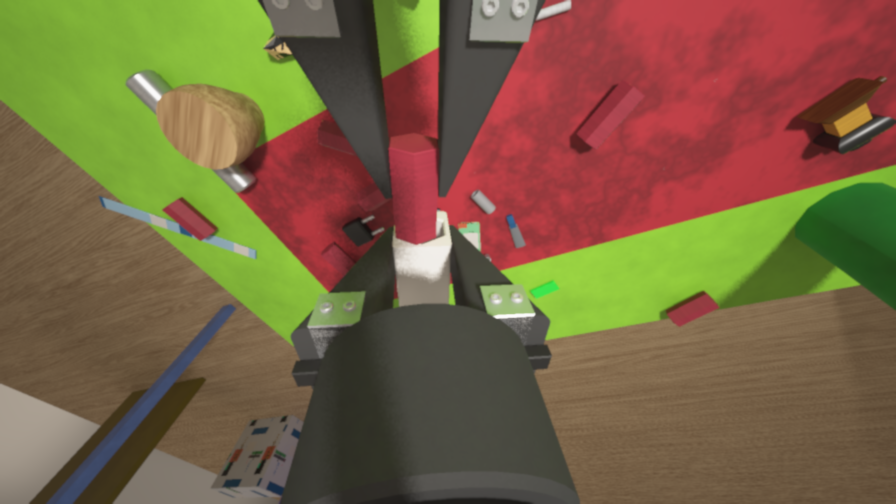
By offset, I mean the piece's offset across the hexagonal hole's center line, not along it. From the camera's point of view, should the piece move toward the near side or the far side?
Toward the far side.

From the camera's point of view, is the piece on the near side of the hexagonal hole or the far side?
The near side.

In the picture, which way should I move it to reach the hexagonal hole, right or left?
right

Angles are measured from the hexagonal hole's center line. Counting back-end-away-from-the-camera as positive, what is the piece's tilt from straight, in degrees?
-2 degrees

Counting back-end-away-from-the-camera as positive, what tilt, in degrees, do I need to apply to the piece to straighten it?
2 degrees

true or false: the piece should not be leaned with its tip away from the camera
true
